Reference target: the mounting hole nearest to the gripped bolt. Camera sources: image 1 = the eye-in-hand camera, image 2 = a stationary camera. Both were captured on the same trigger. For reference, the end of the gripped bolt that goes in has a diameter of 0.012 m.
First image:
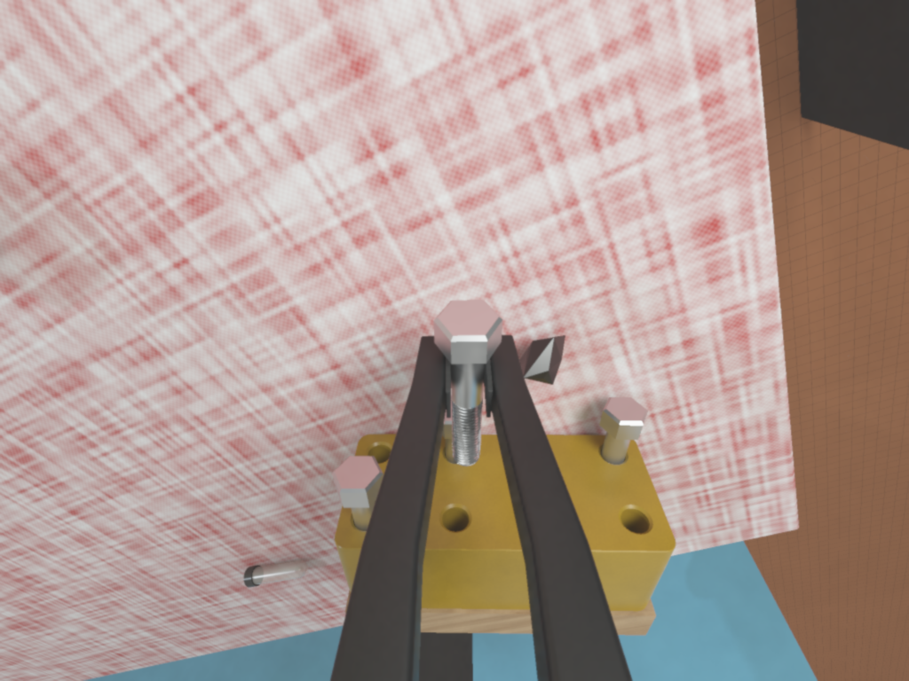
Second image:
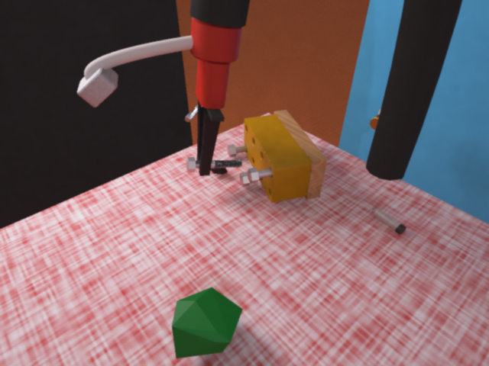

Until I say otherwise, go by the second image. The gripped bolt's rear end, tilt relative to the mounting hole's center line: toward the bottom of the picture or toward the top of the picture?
up

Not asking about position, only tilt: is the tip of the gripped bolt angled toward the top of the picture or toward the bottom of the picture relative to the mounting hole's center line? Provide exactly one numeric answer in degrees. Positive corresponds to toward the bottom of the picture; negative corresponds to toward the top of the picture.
+8

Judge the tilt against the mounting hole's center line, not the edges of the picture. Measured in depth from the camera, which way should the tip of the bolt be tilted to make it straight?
Toward the camera

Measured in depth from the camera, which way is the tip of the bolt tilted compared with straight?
Away from the camera

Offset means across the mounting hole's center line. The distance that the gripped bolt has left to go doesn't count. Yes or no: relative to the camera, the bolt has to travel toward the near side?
Yes

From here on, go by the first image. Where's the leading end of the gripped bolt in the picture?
(466, 454)

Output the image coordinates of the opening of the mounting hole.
(455, 517)

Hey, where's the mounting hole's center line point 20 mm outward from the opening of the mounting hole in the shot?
(454, 490)

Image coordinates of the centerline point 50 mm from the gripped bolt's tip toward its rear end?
(467, 381)

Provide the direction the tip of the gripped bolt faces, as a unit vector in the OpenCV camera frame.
[0.01, 0.70, 0.71]

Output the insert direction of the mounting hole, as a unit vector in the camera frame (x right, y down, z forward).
[0.01, 0.81, 0.58]

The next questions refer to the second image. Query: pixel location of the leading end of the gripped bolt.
(240, 163)

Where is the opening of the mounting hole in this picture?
(261, 156)

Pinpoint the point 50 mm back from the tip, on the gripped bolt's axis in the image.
(208, 164)

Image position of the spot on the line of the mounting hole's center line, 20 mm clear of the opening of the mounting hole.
(248, 158)

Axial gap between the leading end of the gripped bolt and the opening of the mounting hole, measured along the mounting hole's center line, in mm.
30.7 mm

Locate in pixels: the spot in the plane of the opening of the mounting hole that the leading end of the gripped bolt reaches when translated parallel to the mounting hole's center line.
(260, 160)

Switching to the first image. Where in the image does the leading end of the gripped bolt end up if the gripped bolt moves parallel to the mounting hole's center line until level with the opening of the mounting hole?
(466, 497)

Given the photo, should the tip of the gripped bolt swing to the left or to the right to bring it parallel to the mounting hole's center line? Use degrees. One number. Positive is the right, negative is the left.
0
